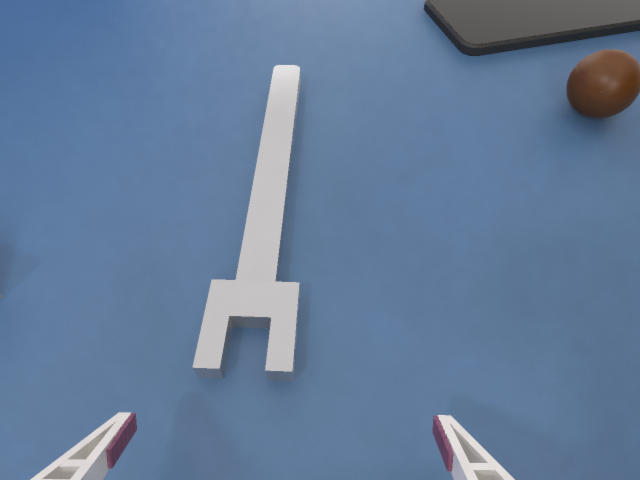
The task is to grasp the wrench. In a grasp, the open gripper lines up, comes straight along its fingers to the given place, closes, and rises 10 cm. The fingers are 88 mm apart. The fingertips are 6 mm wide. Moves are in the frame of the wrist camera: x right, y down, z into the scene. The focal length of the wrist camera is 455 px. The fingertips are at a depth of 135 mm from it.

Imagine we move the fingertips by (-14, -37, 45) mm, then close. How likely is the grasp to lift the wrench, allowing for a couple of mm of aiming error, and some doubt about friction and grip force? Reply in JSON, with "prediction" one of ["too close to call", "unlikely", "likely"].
{"prediction": "too close to call"}
